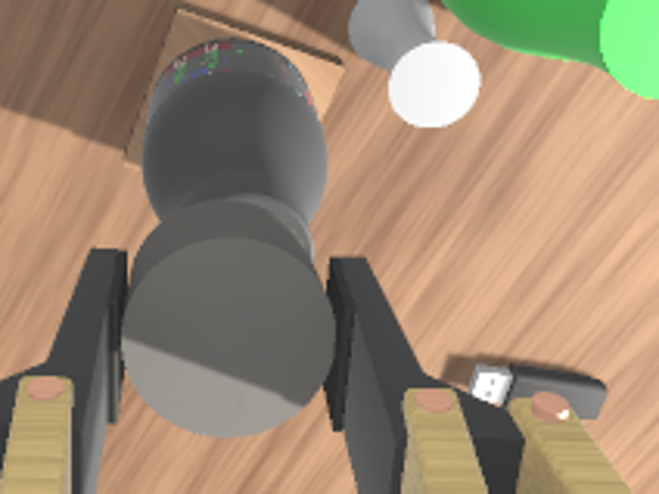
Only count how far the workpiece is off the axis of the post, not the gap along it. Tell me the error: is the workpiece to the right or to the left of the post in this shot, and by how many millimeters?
To the left, 4.3 millimeters

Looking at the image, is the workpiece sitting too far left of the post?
Yes

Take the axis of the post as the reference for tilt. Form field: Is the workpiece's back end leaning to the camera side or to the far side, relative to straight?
The back end leans 11° to the camera side.

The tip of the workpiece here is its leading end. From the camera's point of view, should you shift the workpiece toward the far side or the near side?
The far side
